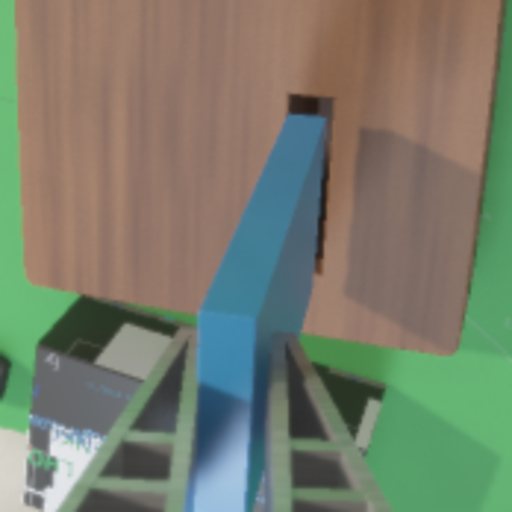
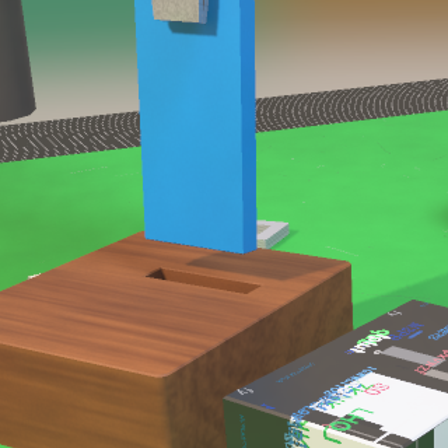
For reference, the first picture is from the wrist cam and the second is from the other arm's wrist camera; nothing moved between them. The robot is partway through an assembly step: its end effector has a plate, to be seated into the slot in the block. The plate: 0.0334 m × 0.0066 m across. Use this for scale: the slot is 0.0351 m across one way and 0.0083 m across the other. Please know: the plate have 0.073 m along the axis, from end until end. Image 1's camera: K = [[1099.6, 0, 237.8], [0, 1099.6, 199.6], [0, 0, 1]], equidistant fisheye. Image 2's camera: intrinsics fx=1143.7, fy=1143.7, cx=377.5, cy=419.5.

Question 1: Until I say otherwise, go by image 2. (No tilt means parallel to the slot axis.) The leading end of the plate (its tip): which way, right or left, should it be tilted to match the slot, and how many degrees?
Right, 3°
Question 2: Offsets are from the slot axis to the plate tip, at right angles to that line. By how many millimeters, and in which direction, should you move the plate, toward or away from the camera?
1.4 mm toward the camera
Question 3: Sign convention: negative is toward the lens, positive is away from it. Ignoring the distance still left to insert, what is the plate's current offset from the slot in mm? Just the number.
1.4
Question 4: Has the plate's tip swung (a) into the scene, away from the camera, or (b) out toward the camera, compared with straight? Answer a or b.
b
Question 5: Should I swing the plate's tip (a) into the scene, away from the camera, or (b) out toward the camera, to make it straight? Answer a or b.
a
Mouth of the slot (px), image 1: x=305, y=186
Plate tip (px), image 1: x=300, y=204
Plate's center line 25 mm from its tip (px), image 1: x=280, y=265
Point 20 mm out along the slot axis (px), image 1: x=279, y=228
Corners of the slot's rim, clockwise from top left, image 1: x=289, y=93, x=334, y=99, x=321, y=274, x=279, y=267
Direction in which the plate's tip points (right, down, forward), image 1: [0.18, -0.38, 0.91]
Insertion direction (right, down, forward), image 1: [0.28, -0.36, 0.89]
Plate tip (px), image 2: x=200, y=244
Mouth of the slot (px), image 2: x=202, y=280
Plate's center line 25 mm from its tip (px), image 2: x=197, y=153
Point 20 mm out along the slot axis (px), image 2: x=196, y=210
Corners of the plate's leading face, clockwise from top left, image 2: x=145, y=239, x=160, y=235, x=256, y=250, x=243, y=254
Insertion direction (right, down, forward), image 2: [0.02, 0.90, 0.44]
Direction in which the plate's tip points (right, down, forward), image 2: [-0.03, 0.93, 0.36]
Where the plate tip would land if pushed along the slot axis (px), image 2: x=203, y=278
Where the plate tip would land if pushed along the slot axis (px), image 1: x=312, y=184
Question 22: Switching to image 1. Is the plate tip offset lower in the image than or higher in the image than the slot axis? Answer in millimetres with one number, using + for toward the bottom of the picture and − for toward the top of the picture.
-0.5
